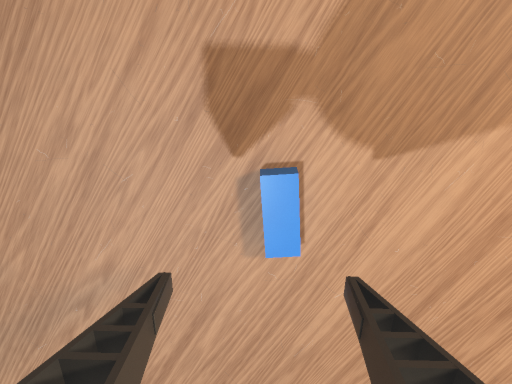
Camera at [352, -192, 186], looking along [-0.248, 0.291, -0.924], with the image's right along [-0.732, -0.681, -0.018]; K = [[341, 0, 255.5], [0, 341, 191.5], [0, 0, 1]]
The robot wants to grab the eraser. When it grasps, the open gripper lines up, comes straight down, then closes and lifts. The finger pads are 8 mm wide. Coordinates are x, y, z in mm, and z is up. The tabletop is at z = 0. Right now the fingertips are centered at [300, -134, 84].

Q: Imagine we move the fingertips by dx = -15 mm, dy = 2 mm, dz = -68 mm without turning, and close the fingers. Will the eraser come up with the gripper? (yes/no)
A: no

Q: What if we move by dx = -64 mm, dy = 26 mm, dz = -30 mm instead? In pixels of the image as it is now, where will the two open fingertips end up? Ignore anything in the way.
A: [254, 346] and [377, 349]

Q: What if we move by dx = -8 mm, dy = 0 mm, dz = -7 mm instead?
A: [193, 283] and [355, 287]

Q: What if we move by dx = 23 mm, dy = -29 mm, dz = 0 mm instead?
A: [172, 188] and [366, 191]

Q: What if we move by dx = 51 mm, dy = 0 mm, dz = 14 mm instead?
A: [21, 210] and [236, 215]

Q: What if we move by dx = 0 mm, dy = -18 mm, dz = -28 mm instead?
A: [213, 216] and [362, 219]

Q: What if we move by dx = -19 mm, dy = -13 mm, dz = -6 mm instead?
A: [236, 279] and [400, 282]
